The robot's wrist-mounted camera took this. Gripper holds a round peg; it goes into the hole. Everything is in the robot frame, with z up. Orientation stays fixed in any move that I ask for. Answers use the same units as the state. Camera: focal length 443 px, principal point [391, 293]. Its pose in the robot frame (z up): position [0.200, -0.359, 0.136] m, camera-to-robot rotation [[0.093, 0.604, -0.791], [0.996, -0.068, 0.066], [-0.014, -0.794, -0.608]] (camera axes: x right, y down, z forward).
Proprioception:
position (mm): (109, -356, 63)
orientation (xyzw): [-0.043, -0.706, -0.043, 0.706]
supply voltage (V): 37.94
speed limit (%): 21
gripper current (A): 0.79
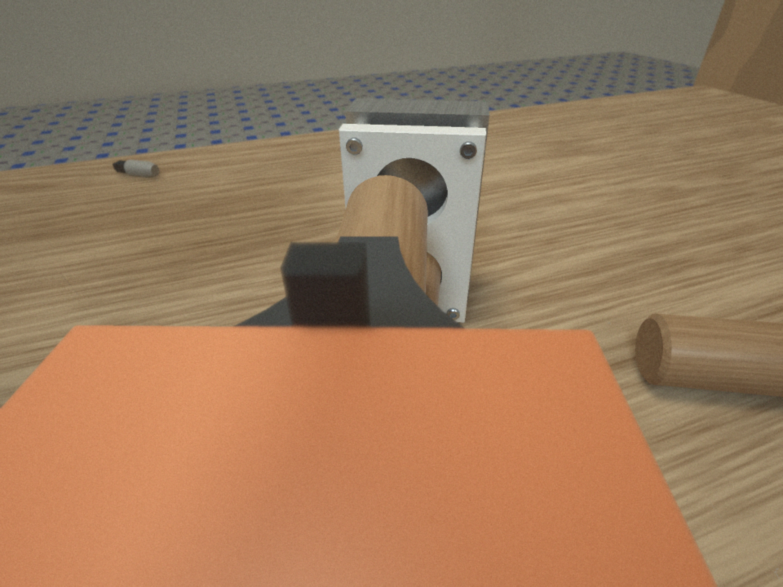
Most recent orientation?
[-0.043, -0.706, -0.043, 0.706]
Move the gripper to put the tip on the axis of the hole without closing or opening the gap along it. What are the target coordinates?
(110, -351, 60)
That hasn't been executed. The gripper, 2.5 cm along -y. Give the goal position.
(109, -381, 63)
